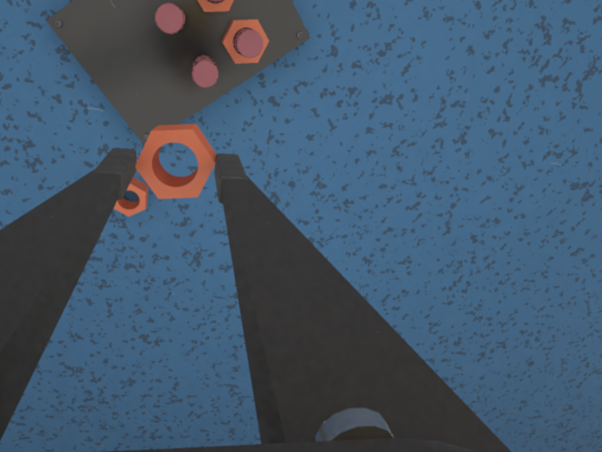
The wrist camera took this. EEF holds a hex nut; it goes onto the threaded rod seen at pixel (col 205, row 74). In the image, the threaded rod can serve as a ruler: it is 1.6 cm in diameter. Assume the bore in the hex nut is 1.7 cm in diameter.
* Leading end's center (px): (180, 156)
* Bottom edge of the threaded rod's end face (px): (205, 87)
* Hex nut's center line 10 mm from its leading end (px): (176, 162)
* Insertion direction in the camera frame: [-0.10, -0.41, 0.90]

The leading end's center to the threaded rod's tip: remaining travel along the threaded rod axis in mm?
Hard to tell when looking along the axis: probably 84 to 108 mm. A side view would help.
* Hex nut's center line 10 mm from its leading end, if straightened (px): (179, 165)
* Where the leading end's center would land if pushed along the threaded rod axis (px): (186, 107)

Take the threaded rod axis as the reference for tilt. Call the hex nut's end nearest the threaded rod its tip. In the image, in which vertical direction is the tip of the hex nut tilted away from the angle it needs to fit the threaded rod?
Down

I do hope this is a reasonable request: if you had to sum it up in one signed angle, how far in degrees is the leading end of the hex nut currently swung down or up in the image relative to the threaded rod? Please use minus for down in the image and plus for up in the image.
-6.8°

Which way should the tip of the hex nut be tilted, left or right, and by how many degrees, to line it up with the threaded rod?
Left, 5.0 degrees

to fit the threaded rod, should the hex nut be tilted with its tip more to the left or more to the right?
left

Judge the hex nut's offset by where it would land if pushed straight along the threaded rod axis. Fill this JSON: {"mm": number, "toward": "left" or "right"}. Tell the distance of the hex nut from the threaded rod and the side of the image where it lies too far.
{"mm": 13, "toward": "left"}

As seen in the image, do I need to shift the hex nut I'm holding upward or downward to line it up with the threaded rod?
upward

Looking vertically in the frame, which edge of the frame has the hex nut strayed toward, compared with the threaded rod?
The bottom edge
